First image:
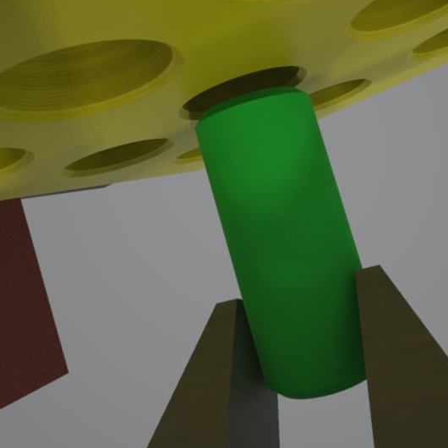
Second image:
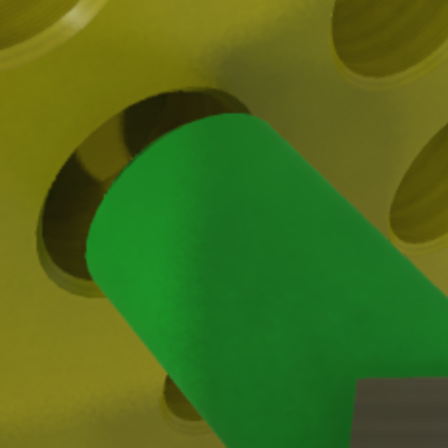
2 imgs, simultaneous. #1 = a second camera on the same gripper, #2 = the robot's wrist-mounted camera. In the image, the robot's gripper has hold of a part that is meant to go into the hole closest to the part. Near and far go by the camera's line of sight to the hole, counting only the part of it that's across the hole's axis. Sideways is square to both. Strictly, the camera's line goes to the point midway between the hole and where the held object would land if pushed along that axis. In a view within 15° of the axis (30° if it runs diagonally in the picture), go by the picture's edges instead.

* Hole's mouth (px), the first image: (243, 95)
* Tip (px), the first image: (249, 104)
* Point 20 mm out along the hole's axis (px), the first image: (275, 188)
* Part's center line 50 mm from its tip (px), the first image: (321, 347)
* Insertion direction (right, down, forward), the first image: [-0.32, -0.94, 0.12]
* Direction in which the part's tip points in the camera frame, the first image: [-0.28, -0.95, 0.11]
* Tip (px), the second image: (179, 197)
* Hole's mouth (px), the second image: (154, 196)
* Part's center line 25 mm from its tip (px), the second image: (324, 356)
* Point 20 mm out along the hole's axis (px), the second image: (264, 314)
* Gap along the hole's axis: 0.2 cm
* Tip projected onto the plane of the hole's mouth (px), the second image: (169, 187)
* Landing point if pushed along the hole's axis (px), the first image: (247, 96)
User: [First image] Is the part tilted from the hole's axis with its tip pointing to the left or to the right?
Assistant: Right
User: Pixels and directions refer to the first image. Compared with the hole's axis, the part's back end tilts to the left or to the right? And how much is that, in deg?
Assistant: Left, 3 deg
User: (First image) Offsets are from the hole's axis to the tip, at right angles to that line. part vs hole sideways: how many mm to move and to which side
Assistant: 1 mm, left
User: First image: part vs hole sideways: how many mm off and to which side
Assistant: 1 mm, right
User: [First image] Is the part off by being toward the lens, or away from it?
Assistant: Away from the lens, 2 mm.
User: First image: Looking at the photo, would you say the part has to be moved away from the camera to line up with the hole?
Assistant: No
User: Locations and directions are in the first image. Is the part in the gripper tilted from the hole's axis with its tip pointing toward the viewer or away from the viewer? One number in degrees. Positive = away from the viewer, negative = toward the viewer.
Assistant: -1
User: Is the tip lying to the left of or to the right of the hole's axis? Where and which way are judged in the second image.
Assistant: Right
